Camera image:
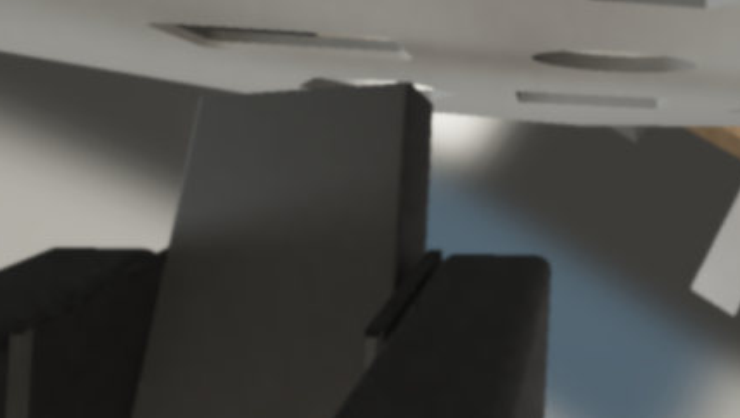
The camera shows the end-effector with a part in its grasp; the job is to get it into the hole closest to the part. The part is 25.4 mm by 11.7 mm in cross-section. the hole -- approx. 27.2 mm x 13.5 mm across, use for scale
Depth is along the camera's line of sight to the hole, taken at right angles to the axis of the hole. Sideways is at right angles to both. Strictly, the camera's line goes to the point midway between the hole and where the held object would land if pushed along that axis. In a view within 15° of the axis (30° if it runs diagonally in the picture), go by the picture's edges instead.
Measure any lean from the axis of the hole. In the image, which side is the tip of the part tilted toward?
Left

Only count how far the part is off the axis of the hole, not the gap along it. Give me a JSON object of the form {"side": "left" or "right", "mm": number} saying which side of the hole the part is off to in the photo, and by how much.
{"side": "right", "mm": 5.2}

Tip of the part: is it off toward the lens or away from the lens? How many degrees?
Away from the lens, 10°

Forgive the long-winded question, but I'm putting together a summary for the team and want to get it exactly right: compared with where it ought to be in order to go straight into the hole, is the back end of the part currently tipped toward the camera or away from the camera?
Toward
